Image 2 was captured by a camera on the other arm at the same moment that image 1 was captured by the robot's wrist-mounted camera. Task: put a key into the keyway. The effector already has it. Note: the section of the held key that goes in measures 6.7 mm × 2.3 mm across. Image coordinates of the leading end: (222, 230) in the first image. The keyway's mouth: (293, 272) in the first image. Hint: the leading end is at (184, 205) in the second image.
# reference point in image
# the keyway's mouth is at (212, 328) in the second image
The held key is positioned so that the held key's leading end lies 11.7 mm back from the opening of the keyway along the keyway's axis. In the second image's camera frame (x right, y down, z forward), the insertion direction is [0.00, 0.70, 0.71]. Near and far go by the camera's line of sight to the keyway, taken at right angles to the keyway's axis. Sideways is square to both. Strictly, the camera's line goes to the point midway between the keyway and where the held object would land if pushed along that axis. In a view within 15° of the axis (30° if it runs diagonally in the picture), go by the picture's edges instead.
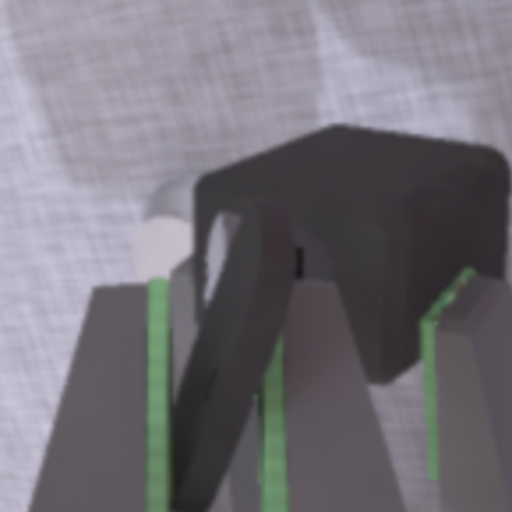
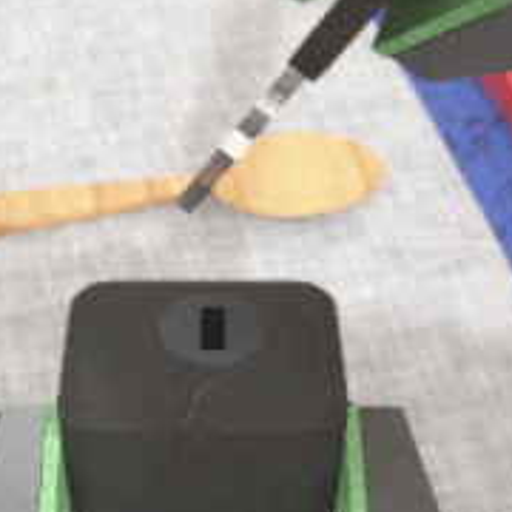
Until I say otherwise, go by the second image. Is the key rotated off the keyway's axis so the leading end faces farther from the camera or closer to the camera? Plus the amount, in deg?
1° farther
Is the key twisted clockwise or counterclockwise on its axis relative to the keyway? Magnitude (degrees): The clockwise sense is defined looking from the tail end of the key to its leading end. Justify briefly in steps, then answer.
Across its leading end, its midline runs from (176, 199) to (191, 211)
Matched to the keyway, that would run from (175, 200) to (192, 209)
So it's rolled about 20° clockwise
Answer: 20° clockwise
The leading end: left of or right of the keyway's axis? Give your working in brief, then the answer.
Leading end at (184, 205), keyway at (212, 328)
Gap along the axis ≈ 11.7 mm
Pushed straight in, it lands at (185, 283)
Its miss has a component of 27.4 px left
Scale that way ≈ 8.4 px/mm
Offset = 27.4 / 8.4 = 3.3 mm
Answer: left
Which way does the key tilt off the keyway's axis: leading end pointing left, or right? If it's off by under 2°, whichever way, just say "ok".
left
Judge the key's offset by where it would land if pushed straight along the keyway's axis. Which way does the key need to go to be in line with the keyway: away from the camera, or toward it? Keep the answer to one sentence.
It needs to go toward the camera.
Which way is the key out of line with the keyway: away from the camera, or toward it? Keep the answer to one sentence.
It is out of line away from the camera.
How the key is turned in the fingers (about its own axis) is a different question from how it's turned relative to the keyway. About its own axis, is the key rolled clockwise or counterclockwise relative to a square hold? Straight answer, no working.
clockwise
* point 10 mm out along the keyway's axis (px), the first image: (252, 295)
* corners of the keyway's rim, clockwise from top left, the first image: (284, 243), (304, 247), (303, 301), (283, 297)
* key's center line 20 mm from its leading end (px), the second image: (288, 81)
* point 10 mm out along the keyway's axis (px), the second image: (213, 261)
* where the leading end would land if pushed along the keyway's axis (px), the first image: (272, 207)
